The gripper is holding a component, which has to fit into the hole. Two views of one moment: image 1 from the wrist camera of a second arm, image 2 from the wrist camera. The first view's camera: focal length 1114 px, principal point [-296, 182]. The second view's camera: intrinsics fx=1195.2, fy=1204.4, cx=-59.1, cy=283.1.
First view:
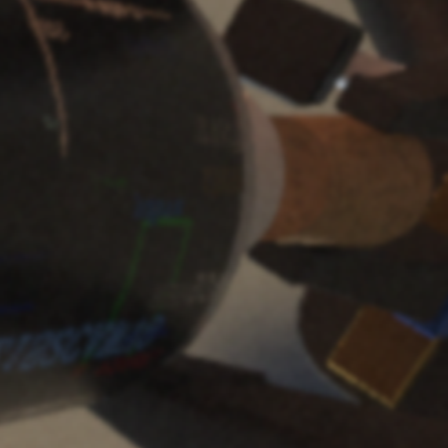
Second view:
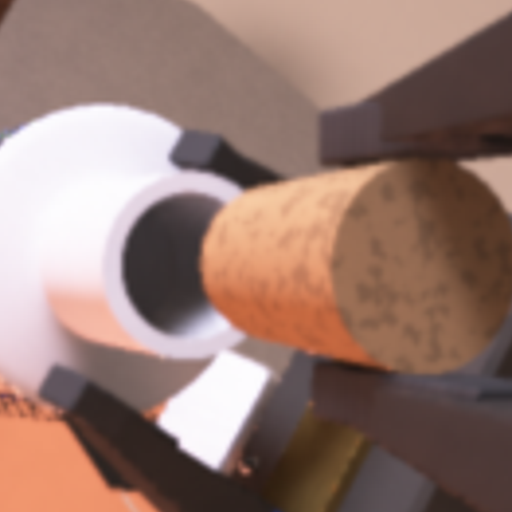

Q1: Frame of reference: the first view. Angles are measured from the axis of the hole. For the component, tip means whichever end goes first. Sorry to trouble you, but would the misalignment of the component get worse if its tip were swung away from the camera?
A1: Yes

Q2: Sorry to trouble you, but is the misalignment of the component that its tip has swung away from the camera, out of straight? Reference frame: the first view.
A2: Yes

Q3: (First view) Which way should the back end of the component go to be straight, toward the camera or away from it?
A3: Away from the camera, by 2°.
